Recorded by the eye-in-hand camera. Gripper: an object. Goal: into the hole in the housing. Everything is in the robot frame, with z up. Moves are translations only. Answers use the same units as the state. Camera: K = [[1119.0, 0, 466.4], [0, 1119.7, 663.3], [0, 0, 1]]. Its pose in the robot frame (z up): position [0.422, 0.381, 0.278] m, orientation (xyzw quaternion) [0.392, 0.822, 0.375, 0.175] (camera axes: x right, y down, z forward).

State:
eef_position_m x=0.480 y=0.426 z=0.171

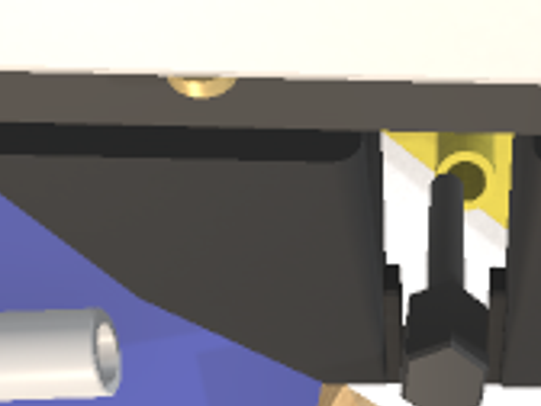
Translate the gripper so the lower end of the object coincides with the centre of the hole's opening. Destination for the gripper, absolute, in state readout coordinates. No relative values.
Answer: x=0.480 y=0.429 z=0.166
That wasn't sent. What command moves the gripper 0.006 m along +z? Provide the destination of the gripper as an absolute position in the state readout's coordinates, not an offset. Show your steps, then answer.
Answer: Now at x=0.480 y=0.426 z=0.171
Move by x=0.000 y=0.000 z=0.006
x: 0.480 + 0.000 = 0.480
y: 0.426 + 0.000 = 0.426
z: 0.171 + 0.006 = 0.177
Answer: x=0.480 y=0.426 z=0.177
